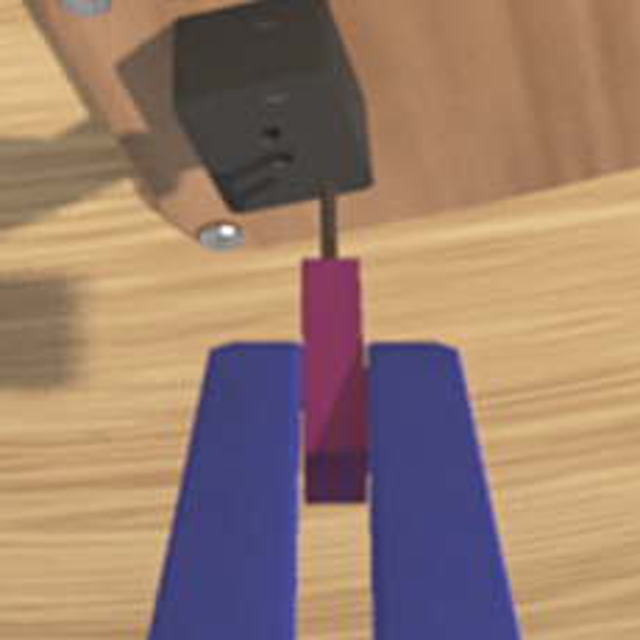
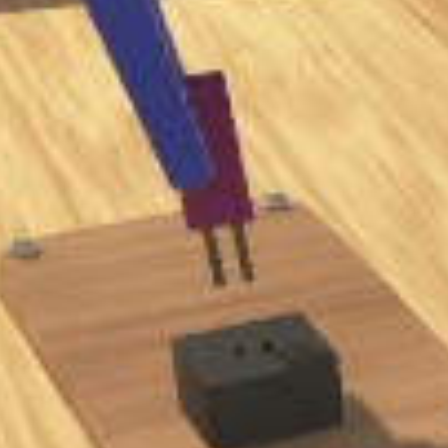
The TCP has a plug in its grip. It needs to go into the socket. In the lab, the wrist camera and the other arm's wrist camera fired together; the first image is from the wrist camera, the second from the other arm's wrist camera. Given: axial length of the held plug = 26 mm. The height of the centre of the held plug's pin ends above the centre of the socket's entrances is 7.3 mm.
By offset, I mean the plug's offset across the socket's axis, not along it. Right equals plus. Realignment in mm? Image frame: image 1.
-4.0 mm

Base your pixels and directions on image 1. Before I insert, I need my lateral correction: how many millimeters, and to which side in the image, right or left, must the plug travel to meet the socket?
4.0 mm, left

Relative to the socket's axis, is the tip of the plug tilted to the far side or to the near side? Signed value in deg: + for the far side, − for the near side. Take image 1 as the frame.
+6

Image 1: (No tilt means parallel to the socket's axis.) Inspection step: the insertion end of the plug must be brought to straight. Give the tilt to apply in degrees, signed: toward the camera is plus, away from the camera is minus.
6°

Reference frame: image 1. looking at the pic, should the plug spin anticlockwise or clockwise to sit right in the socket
anticlockwise

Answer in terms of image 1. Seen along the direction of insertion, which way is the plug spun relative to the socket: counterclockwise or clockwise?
It's spun clockwise.

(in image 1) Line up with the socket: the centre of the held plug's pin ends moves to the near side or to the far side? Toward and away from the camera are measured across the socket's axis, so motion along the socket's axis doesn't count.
far side

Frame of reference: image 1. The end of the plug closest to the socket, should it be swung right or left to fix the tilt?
It should be swung left.

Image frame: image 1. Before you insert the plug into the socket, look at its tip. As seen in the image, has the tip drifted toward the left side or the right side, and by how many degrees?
The right side, 2 degrees
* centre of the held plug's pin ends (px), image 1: [327, 204]
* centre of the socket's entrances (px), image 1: [276, 147]
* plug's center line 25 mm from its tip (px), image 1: [335, 464]
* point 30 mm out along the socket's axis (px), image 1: [292, 461]
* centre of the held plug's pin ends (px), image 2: [234, 282]
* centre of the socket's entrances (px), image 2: [254, 348]
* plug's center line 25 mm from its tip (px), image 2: [192, 92]
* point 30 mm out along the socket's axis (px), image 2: [229, 118]
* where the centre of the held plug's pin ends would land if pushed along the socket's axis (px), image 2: [240, 334]
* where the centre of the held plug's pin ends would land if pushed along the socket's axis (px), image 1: [322, 136]
